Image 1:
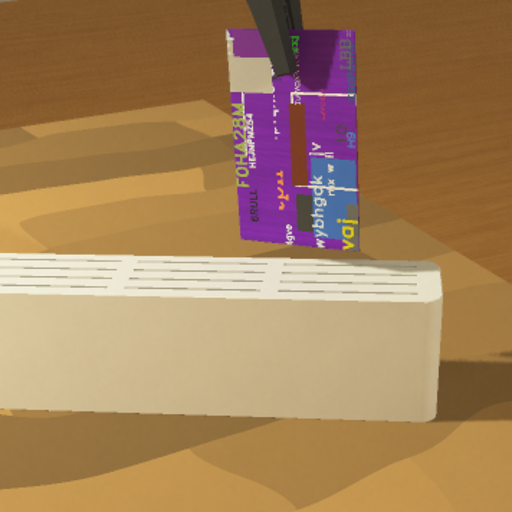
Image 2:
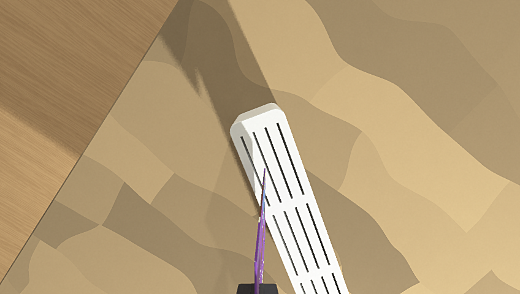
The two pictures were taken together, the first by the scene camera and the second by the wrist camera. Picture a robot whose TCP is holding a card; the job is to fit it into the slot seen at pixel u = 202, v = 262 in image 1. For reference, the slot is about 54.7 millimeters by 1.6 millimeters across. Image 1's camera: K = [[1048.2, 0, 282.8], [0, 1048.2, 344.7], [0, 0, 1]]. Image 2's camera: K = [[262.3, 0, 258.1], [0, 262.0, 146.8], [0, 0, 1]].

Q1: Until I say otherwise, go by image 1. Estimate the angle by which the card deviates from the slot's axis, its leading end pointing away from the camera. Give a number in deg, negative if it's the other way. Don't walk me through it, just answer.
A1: -4.7
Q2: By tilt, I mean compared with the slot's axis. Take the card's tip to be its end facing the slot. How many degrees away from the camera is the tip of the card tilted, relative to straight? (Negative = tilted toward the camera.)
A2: -4.7°
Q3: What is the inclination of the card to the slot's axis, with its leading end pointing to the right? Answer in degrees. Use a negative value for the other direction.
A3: +1.6
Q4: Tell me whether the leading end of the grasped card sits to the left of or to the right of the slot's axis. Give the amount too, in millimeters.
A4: Right, 40.4 mm
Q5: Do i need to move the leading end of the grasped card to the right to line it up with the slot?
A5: No
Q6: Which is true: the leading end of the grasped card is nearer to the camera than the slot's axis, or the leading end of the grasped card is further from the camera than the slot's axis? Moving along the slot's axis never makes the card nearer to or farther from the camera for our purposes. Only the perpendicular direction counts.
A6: Nearer
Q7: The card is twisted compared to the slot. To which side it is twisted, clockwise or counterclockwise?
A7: Clockwise
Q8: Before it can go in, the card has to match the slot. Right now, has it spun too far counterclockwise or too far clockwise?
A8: clockwise
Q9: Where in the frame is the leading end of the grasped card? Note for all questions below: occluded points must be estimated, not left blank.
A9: (298, 245)
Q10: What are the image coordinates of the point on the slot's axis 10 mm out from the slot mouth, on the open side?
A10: (200, 240)
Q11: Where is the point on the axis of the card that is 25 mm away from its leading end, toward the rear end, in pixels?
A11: (296, 186)
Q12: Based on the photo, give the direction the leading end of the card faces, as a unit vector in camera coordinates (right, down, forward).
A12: [0.05, 0.91, 0.40]
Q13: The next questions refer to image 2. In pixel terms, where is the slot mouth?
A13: (285, 246)
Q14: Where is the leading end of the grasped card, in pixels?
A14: (264, 204)
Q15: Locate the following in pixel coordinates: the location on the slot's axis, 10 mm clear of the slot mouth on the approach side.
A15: (287, 254)
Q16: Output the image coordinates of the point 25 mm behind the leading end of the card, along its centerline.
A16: (263, 226)
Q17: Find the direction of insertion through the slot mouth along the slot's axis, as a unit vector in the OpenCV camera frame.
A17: [0.00, -0.23, 0.97]
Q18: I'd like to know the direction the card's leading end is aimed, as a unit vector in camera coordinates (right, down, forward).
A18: [0.06, -0.29, 0.95]
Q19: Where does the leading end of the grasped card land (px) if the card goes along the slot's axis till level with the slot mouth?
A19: (264, 199)
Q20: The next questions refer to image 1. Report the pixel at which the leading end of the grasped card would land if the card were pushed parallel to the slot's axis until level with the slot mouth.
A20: (299, 262)
